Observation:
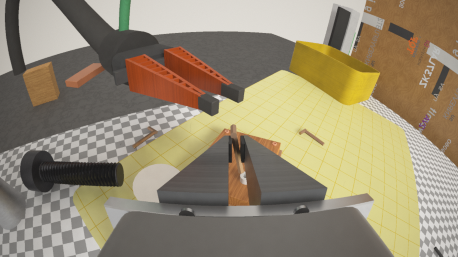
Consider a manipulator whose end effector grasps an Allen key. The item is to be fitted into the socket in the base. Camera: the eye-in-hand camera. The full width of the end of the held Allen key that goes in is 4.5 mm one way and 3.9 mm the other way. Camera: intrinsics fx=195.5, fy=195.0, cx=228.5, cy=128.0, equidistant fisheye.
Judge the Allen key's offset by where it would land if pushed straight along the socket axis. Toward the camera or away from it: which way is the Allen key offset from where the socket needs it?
Toward
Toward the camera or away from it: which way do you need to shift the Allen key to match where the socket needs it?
Away
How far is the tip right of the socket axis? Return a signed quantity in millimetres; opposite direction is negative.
-3.8
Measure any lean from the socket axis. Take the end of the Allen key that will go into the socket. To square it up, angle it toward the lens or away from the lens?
Away from the lens
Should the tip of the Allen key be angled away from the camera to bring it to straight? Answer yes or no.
yes
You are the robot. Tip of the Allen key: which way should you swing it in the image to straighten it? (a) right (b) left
b
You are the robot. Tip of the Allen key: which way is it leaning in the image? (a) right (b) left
a
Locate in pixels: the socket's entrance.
(245, 175)
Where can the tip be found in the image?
(241, 172)
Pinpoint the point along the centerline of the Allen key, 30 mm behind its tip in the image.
(234, 136)
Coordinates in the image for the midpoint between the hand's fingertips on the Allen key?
(235, 144)
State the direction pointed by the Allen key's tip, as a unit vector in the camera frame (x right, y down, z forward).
[0.19, 0.89, 0.41]
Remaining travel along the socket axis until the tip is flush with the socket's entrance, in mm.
7.4 mm
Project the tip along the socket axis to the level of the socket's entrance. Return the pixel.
(240, 178)
